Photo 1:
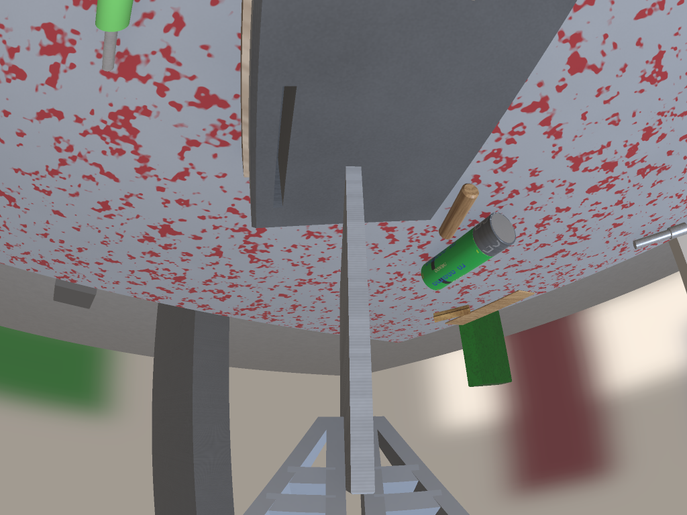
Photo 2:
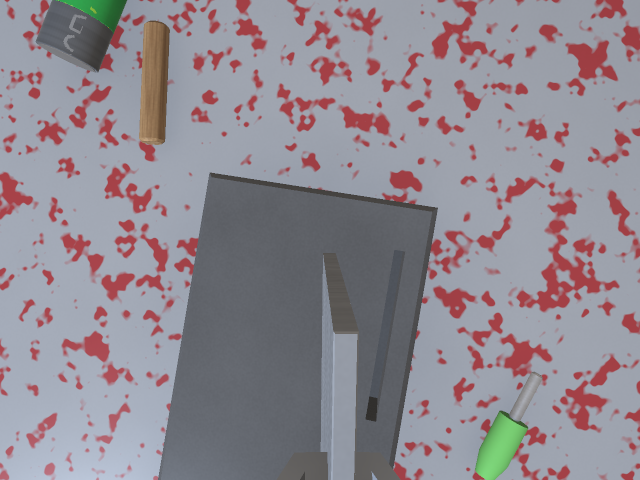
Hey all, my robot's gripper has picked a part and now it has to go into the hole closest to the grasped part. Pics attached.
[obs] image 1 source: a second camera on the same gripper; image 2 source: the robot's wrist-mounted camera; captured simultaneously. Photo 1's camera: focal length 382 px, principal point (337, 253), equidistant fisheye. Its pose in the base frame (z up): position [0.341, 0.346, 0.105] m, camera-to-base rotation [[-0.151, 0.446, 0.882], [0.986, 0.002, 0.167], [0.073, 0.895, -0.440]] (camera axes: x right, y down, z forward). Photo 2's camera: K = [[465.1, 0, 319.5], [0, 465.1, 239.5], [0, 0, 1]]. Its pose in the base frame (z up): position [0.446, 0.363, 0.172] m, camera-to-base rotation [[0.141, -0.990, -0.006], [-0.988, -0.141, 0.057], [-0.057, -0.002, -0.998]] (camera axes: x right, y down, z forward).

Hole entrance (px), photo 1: (282, 157)
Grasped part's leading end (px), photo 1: (348, 243)
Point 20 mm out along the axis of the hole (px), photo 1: (288, 219)
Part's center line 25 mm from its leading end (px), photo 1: (350, 344)
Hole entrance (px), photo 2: (385, 335)
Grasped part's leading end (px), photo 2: (327, 358)
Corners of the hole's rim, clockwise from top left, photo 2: (394, 249), (405, 251), (376, 421), (365, 419)
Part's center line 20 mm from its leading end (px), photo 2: (331, 399)
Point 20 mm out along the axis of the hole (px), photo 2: (384, 350)
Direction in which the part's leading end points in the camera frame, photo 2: [-0.02, -0.14, 0.99]
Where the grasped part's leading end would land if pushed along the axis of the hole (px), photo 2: (340, 335)
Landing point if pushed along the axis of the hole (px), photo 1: (329, 150)

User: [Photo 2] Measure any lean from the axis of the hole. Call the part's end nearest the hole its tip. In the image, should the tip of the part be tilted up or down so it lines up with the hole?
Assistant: down

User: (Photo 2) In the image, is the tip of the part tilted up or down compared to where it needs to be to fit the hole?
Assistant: up

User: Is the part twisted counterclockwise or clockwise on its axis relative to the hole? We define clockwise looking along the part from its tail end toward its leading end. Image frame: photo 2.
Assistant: Counterclockwise

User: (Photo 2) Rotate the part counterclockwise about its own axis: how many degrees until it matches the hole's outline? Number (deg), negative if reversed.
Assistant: -9

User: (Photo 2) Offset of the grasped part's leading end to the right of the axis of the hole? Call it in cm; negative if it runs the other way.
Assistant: -1.32

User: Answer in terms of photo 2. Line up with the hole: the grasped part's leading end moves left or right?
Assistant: Right

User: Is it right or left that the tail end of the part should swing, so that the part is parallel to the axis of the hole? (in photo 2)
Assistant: Left
